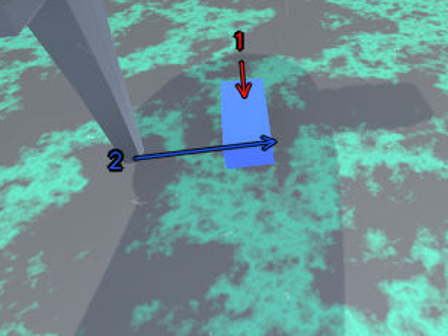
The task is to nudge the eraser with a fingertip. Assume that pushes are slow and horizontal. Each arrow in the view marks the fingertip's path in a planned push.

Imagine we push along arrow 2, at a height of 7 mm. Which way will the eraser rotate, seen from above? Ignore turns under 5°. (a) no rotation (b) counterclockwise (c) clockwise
b
